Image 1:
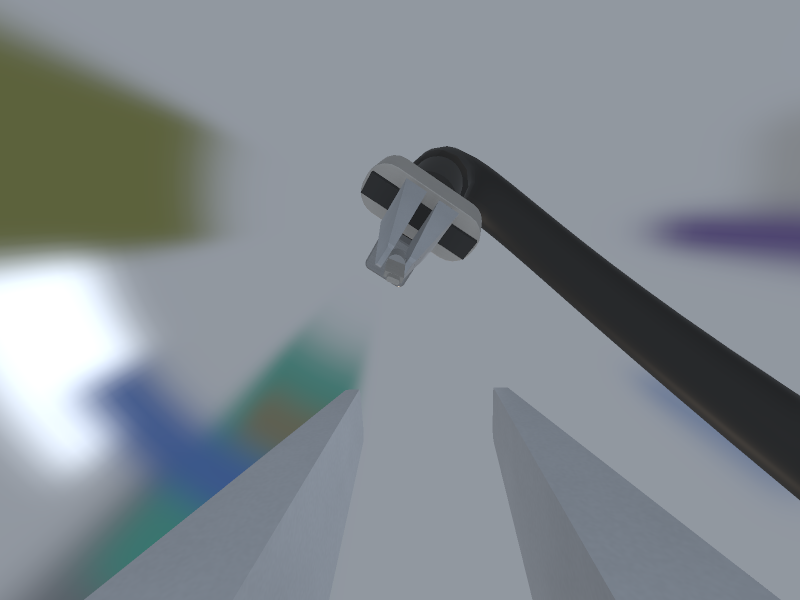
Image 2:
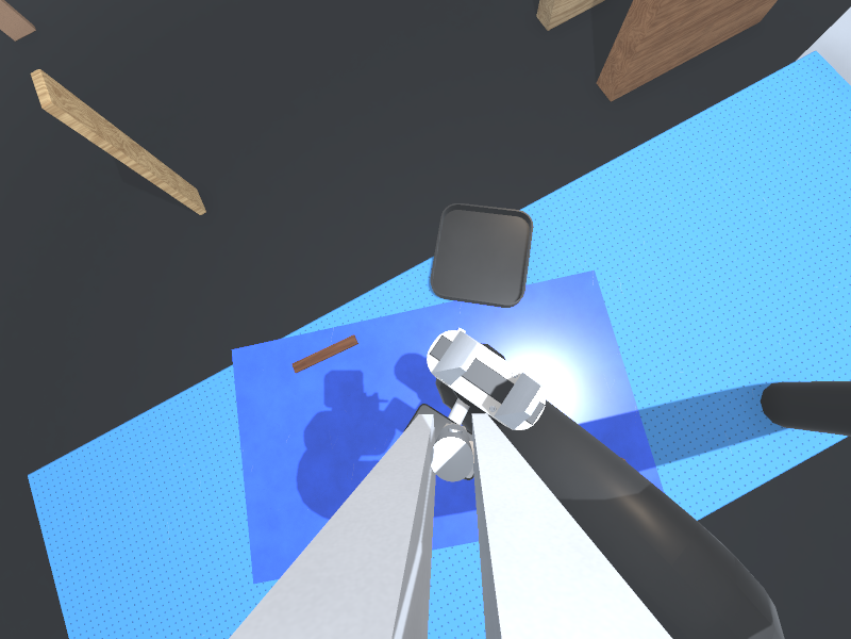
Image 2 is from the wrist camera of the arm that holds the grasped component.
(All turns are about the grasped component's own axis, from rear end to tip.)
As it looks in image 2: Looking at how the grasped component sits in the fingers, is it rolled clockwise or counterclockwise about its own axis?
Clockwise
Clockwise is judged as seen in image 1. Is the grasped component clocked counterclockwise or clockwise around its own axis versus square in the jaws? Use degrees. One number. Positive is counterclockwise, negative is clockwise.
+10
